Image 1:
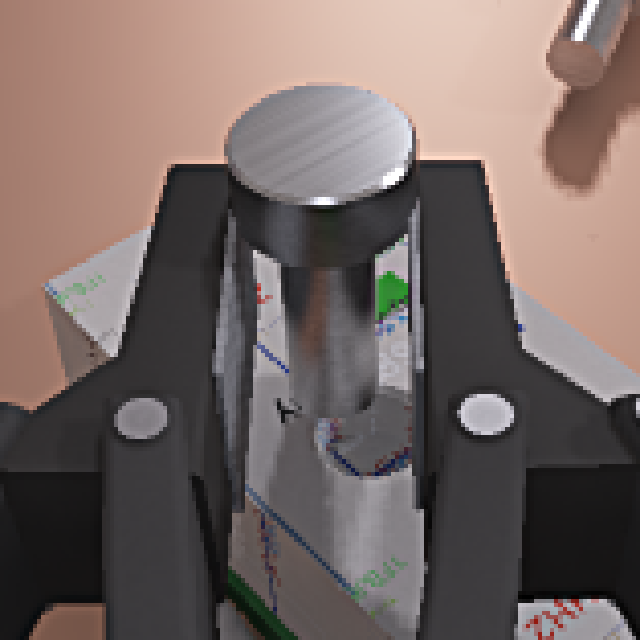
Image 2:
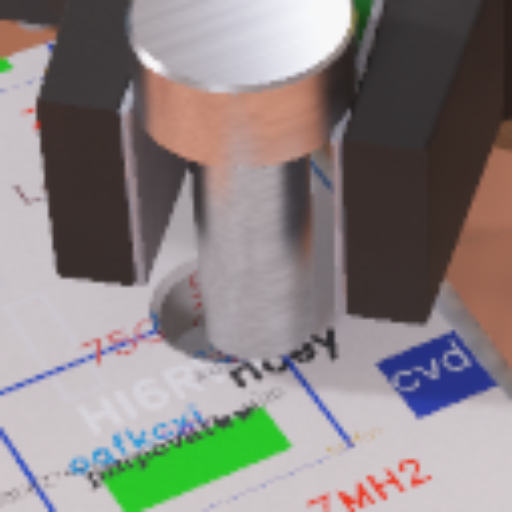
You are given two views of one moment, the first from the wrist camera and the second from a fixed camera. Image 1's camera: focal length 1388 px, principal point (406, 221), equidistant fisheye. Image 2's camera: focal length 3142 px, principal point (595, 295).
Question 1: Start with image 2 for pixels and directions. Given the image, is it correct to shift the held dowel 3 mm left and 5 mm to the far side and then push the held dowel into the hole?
Yes. It's already straight, so go ahead.
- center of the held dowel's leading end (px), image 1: (334, 385)
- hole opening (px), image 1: (370, 429)
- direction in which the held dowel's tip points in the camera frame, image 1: [0.00, 0.75, 0.66]
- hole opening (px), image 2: (227, 306)
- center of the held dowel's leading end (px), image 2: (259, 319)
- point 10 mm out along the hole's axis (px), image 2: (222, 229)
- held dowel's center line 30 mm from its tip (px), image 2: (244, 70)
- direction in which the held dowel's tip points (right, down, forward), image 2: [-0.03, 0.70, 0.71]
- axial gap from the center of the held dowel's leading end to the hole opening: 3 mm
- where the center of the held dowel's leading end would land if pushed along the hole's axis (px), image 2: (261, 343)
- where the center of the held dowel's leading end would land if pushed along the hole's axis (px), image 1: (335, 403)

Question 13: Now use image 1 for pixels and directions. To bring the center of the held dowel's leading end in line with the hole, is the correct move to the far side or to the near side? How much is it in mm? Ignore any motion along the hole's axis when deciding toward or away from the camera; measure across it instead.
near side, 4 mm

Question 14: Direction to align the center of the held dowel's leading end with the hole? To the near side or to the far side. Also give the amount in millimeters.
near side, 4 mm
